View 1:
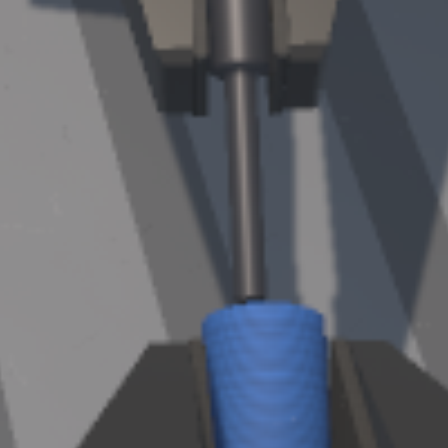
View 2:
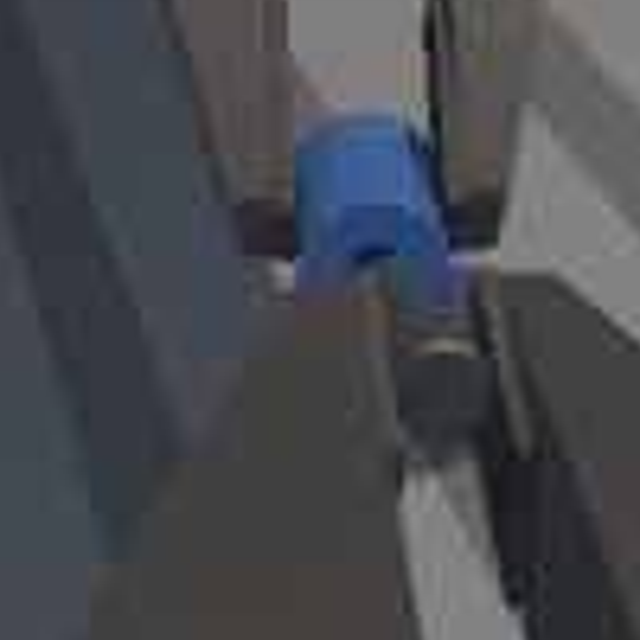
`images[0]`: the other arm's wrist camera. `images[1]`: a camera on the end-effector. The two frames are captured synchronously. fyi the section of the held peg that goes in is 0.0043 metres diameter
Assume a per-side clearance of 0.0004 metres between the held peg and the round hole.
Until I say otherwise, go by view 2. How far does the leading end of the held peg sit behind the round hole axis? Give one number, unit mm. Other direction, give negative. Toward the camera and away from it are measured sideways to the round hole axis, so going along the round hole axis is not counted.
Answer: 0.0

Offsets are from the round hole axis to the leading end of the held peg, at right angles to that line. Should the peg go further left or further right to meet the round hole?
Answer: left

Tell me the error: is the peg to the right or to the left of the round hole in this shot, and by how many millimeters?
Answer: To the right, 1.6 millimeters

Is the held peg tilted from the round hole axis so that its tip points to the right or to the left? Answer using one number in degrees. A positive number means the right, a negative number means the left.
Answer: -3

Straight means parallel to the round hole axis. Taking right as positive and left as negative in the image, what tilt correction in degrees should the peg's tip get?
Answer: 3°

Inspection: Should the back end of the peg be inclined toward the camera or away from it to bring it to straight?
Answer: The back end should be inclined 11° away from the camera.

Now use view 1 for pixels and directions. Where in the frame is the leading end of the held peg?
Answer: (250, 302)

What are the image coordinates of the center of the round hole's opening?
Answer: (263, 320)

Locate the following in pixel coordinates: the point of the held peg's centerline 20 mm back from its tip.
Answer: (243, 148)

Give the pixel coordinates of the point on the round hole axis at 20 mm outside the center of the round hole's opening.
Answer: (258, 175)

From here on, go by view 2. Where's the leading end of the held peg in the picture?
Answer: (390, 274)

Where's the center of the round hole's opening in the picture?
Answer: (374, 268)

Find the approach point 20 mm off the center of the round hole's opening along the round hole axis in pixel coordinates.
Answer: (385, 351)

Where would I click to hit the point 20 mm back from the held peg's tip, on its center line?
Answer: (411, 318)

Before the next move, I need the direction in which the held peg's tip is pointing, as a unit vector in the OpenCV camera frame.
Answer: [0.01, -0.19, 0.98]

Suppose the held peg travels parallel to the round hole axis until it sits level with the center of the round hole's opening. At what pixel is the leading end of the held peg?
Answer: (389, 265)

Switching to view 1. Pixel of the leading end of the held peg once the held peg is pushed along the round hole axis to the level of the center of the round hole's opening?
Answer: (250, 319)
